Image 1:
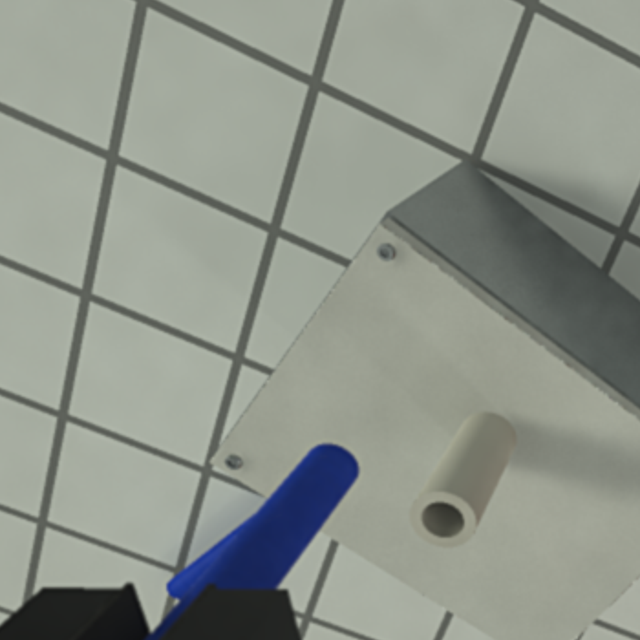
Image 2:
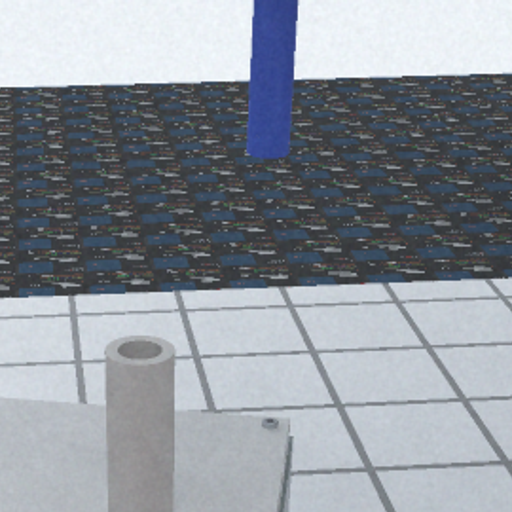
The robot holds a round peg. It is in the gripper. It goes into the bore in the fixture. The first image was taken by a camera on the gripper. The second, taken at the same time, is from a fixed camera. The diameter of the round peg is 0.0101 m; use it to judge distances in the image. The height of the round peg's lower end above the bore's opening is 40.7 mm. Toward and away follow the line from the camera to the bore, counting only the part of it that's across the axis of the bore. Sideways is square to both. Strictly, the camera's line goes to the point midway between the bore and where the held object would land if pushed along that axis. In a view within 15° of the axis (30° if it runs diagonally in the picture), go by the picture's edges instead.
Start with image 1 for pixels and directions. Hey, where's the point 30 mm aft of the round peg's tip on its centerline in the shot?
(261, 555)
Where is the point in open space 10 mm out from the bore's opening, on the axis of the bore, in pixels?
(430, 542)
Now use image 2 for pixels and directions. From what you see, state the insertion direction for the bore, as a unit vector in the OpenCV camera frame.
[0.01, 0.87, 0.49]
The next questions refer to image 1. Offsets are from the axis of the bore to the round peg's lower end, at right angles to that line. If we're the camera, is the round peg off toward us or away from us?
toward us
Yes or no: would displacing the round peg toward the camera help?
No
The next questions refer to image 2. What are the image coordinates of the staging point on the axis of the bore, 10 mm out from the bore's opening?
(139, 311)
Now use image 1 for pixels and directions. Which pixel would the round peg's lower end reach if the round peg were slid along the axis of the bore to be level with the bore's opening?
(403, 381)
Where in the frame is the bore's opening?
(442, 520)
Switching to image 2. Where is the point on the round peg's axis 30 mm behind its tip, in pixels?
(274, 21)
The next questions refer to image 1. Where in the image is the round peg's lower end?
(332, 466)
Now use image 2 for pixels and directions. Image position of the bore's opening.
(139, 349)
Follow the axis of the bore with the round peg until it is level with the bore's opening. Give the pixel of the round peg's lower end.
(260, 310)
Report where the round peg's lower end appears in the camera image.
(267, 152)
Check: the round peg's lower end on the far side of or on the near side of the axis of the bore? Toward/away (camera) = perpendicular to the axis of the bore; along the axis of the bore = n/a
Far side
